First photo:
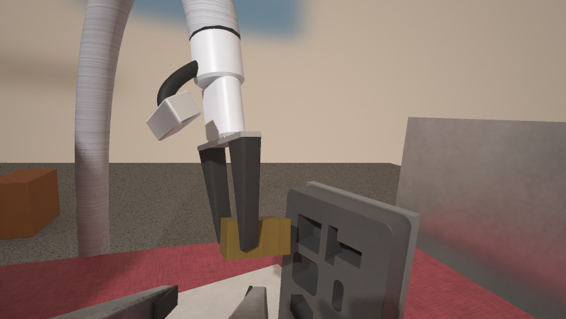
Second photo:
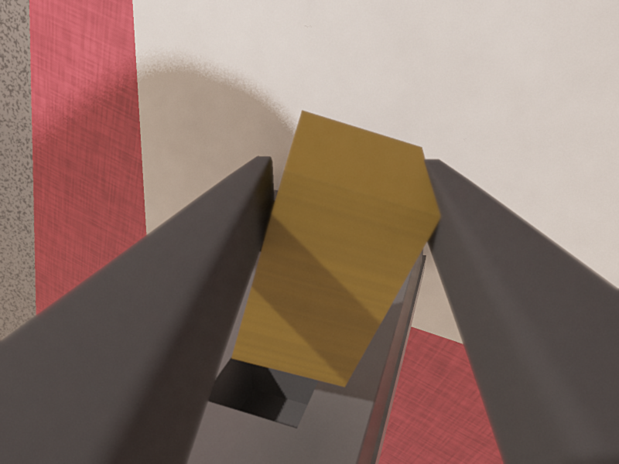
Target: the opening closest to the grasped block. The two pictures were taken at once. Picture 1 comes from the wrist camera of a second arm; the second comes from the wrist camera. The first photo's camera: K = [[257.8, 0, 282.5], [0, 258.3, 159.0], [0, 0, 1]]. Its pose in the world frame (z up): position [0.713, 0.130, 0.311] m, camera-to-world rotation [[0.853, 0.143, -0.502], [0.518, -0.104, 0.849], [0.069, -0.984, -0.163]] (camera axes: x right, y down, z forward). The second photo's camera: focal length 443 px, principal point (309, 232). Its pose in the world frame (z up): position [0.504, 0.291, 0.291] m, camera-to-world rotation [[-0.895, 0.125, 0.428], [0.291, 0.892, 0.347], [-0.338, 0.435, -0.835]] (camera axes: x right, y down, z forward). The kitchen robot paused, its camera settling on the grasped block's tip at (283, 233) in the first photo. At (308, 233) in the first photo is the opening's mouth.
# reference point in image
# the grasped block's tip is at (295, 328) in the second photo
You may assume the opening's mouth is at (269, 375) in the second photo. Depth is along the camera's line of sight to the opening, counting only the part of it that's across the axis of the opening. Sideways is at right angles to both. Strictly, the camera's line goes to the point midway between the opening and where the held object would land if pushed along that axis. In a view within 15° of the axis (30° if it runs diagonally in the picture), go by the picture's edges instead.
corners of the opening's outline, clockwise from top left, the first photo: (298, 213), (321, 223), (318, 255), (295, 241)
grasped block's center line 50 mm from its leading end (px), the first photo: (240, 236)
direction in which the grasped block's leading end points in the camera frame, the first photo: [0.91, 0.06, 0.40]
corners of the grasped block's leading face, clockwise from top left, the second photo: (254, 278), (347, 304), (344, 387), (231, 358)
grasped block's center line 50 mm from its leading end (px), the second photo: (340, 213)
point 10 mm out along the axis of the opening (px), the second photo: (268, 355)
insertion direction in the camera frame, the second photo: [0.01, 0.89, 0.46]
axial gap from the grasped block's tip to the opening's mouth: 28 mm
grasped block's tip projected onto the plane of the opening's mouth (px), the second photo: (297, 386)
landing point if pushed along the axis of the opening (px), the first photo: (300, 228)
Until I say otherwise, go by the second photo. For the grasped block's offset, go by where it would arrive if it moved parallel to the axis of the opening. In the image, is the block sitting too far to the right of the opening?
Yes
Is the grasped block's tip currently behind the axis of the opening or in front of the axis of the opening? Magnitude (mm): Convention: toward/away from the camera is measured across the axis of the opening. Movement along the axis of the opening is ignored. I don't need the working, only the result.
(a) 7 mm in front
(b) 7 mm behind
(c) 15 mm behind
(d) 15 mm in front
a
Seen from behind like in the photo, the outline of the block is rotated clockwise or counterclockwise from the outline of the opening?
counterclockwise
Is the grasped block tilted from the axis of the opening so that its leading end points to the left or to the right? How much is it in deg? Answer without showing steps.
left, 15 degrees
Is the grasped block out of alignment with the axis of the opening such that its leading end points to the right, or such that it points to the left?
left
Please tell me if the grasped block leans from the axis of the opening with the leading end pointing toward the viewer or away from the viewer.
away
